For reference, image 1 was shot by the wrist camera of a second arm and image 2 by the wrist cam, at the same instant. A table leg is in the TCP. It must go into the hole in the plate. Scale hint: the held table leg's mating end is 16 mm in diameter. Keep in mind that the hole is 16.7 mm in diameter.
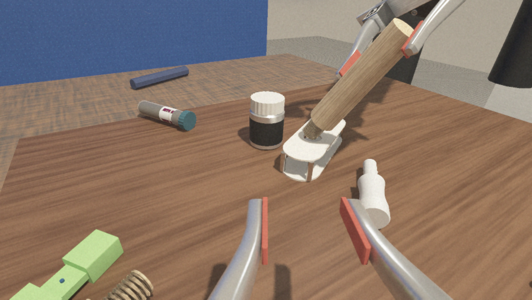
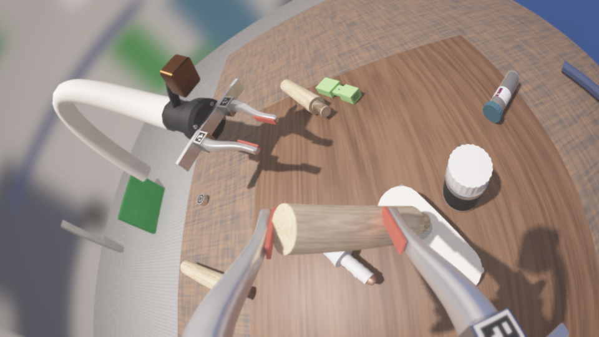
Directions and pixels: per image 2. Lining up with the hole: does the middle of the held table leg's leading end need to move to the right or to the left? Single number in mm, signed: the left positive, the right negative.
1
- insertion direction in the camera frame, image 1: [-0.04, 0.85, 0.53]
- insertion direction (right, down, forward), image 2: [0.48, 0.47, 0.74]
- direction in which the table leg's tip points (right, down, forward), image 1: [-0.41, 0.53, 0.75]
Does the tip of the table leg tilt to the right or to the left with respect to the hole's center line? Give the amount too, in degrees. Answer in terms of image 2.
right, 30 deg
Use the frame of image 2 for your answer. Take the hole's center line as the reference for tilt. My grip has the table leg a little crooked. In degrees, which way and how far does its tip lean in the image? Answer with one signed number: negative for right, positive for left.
-30°
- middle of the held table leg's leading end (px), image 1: (310, 133)
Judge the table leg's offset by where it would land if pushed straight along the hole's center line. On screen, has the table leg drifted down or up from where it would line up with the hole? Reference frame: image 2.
Up
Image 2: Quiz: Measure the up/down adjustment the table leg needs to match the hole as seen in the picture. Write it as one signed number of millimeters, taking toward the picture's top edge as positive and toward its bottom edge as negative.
-3 mm
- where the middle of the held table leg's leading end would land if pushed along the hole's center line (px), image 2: (422, 224)
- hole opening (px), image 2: (421, 227)
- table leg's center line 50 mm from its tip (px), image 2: (382, 226)
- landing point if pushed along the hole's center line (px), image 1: (309, 137)
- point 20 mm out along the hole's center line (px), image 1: (315, 117)
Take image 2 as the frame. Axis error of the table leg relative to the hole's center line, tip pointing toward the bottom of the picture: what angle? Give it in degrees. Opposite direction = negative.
-9
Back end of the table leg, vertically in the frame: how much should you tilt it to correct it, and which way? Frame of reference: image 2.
9°, up
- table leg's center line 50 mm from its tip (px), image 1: (343, 97)
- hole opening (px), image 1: (312, 136)
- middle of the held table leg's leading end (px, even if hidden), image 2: (422, 222)
